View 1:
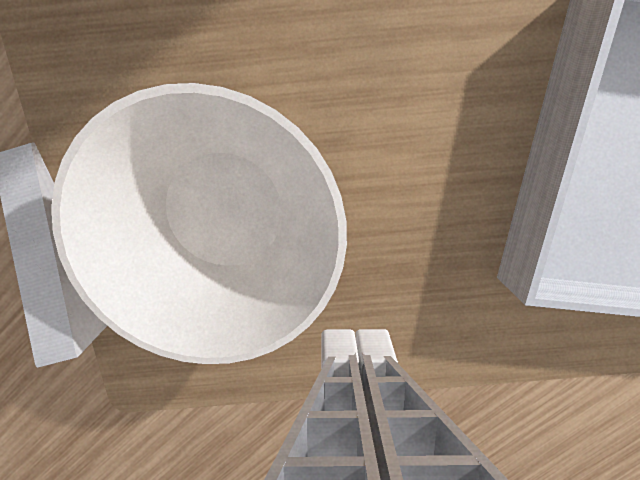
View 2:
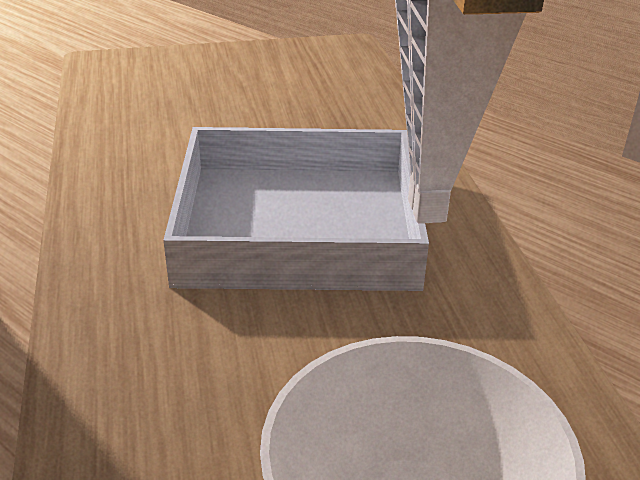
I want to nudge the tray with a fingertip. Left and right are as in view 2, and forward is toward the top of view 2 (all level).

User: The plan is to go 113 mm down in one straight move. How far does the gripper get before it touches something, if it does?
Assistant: About 71 mm
